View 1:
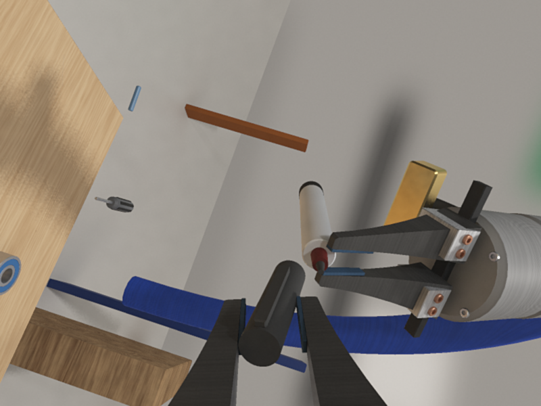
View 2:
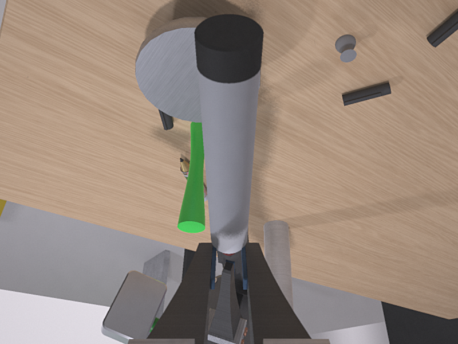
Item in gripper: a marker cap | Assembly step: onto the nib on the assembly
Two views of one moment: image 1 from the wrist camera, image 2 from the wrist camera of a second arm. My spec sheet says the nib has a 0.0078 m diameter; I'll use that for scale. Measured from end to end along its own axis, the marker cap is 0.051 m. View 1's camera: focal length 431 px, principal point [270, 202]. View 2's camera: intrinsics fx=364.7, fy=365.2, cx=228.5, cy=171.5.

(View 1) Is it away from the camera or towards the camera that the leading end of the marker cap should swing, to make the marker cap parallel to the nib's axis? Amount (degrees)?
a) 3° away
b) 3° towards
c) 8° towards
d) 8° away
b
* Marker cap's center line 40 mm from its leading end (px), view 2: [232, 259]
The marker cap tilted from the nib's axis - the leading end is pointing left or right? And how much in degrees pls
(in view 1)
Right, 10°
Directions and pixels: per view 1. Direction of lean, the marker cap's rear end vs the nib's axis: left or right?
Left
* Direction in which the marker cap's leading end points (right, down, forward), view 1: [0.22, -0.28, 0.93]
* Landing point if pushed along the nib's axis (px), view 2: [232, 230]
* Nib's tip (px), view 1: [321, 272]
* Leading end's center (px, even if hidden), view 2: [232, 236]
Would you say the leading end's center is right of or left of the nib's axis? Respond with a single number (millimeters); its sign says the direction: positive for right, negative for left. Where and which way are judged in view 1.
-13.0
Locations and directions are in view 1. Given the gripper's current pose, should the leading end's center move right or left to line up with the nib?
Right
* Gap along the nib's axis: 6.4 mm
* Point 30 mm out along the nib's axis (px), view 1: [326, 312]
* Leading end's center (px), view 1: [289, 274]
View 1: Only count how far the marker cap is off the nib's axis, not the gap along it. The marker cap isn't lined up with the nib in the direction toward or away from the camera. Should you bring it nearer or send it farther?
Farther
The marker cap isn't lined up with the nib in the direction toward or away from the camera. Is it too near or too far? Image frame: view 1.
Too near
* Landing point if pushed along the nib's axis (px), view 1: [289, 267]
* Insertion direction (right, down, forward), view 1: [0.05, -0.33, 0.94]
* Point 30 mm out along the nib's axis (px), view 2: [229, 281]
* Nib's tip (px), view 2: [229, 255]
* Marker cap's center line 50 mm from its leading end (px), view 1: [259, 347]
